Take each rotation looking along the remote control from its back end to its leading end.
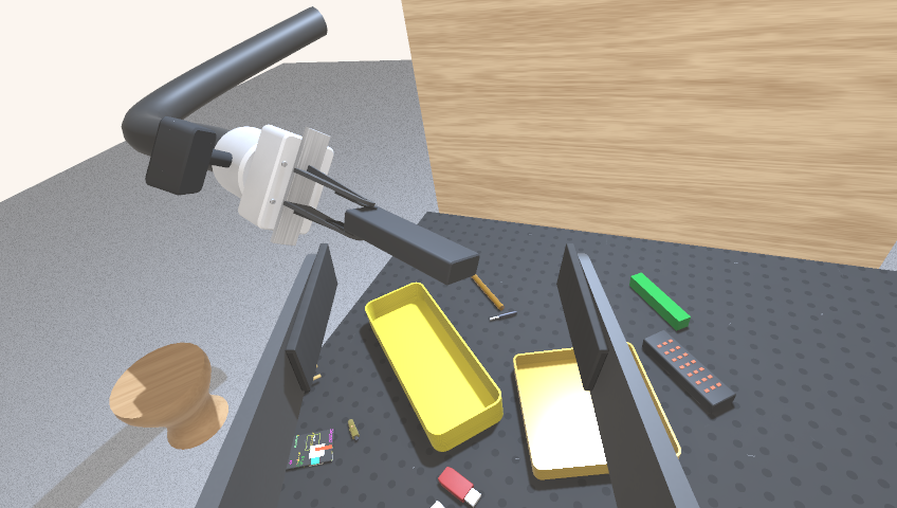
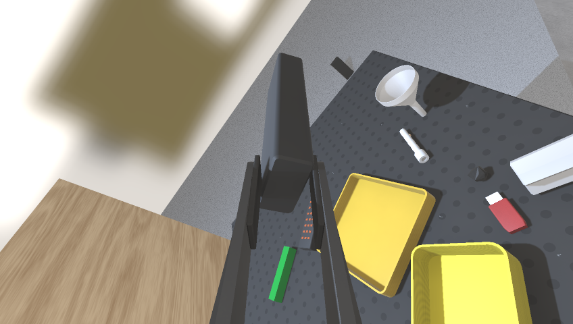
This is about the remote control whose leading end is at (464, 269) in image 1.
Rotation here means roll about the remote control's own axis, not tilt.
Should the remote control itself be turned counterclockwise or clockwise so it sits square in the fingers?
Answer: Counterclockwise
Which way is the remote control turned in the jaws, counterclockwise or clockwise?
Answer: Clockwise
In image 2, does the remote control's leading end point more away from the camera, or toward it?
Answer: Away
